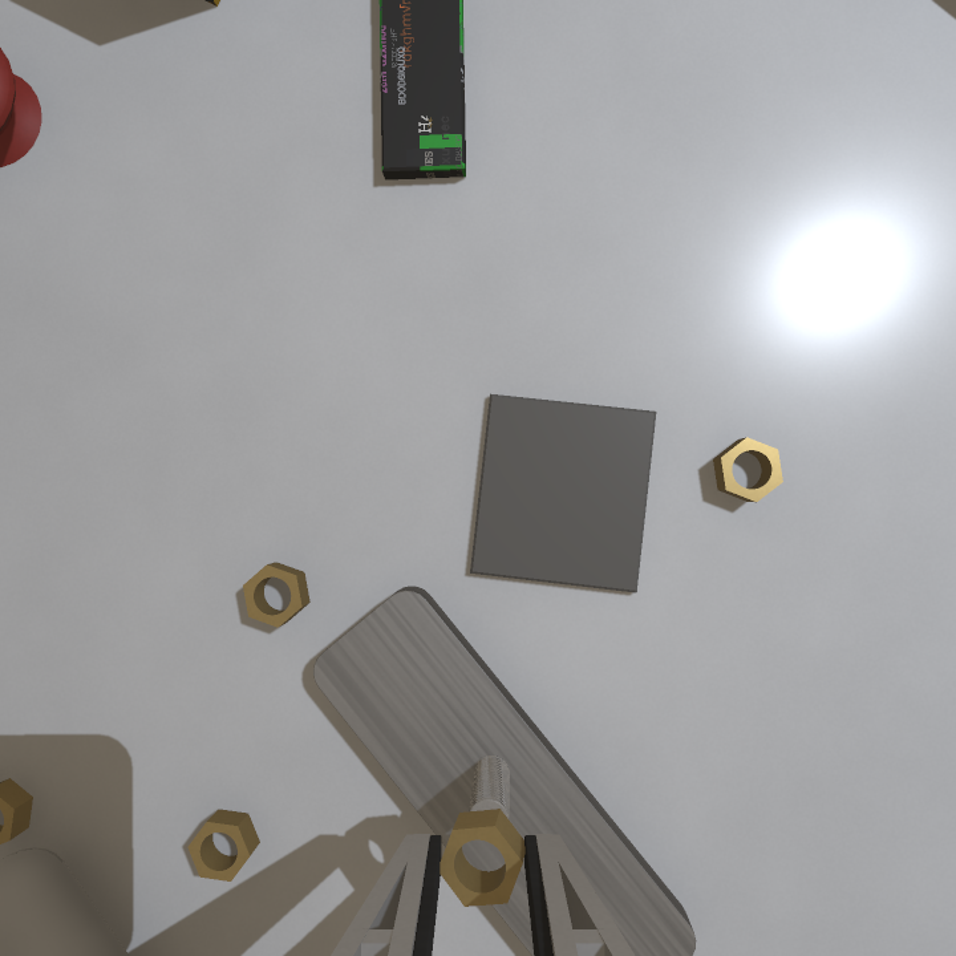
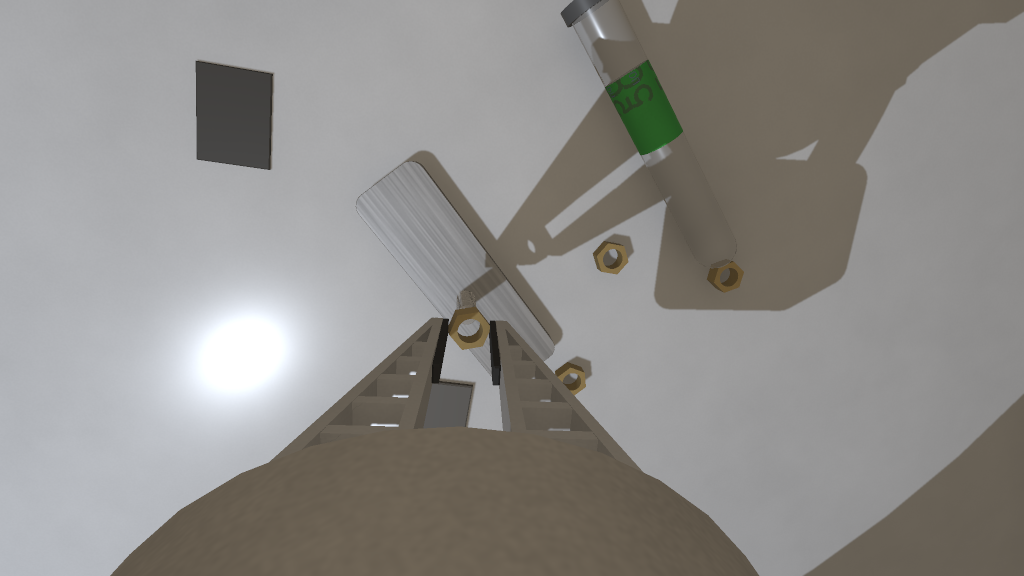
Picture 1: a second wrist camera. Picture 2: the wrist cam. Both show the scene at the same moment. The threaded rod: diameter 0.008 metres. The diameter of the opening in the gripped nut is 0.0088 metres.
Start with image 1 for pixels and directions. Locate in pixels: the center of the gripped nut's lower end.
[486, 846]

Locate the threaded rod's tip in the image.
[488, 819]

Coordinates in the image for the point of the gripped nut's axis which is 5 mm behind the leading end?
[481, 860]

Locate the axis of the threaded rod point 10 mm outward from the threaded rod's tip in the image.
[486, 845]

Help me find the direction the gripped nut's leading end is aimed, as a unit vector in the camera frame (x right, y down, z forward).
[0.16, 0.02, 0.99]

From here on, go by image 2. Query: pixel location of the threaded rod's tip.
[467, 315]

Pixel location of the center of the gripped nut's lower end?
[467, 324]

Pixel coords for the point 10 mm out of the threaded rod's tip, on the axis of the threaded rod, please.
[467, 323]

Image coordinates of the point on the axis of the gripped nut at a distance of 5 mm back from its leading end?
[469, 329]

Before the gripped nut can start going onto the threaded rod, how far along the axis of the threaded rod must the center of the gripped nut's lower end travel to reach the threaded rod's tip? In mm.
10 mm

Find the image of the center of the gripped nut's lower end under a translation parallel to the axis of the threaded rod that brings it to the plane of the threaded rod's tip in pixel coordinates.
[467, 315]

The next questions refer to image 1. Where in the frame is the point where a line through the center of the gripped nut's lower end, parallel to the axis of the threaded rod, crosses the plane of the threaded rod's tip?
[488, 818]

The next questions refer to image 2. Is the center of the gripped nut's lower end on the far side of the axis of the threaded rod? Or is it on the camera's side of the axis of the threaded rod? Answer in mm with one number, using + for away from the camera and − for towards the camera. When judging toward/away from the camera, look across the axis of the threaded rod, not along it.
0

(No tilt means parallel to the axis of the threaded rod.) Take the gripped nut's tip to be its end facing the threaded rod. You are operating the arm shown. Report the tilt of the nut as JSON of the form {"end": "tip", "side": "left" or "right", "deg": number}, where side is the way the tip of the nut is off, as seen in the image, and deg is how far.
{"end": "tip", "side": "left", "deg": 6}

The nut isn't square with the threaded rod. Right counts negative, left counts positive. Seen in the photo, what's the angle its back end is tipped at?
-6°
